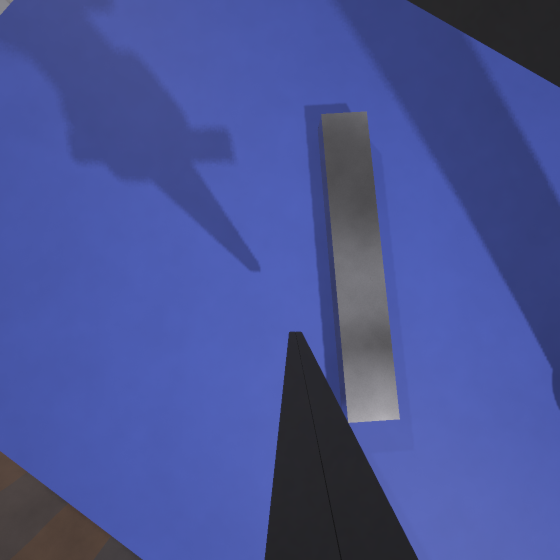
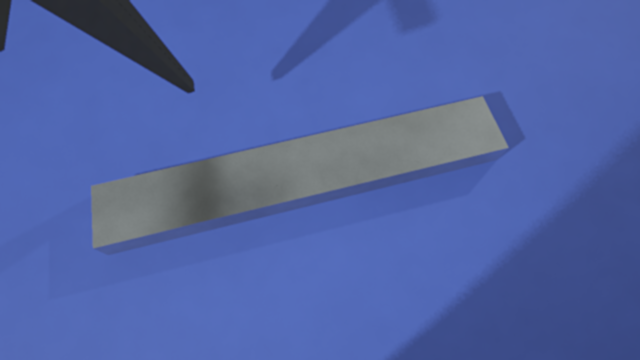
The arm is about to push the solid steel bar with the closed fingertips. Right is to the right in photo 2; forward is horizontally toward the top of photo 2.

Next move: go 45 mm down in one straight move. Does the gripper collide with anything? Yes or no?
Yes
